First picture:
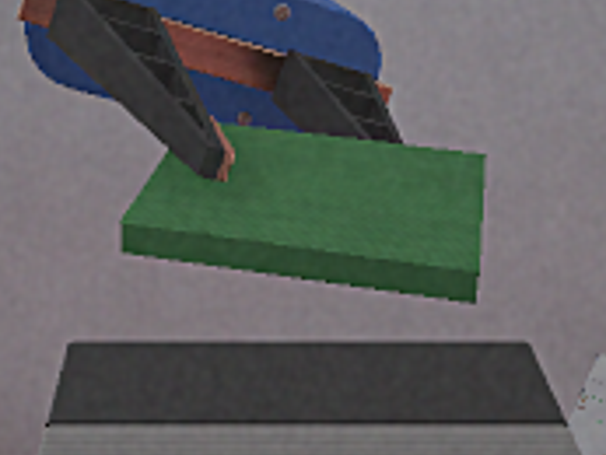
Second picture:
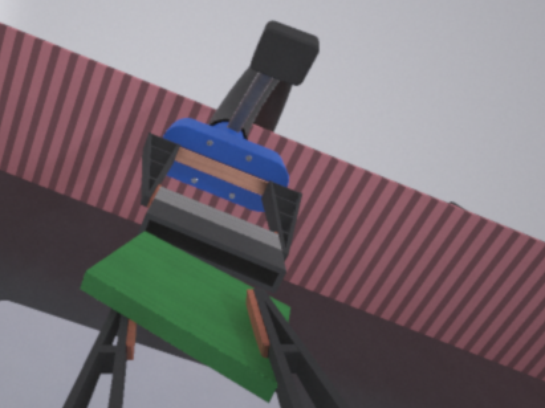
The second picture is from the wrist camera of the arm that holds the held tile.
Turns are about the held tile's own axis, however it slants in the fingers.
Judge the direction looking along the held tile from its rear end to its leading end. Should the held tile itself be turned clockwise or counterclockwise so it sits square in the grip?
Counterclockwise

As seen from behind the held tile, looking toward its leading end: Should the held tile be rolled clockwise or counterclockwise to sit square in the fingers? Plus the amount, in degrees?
Counterclockwise, 21°
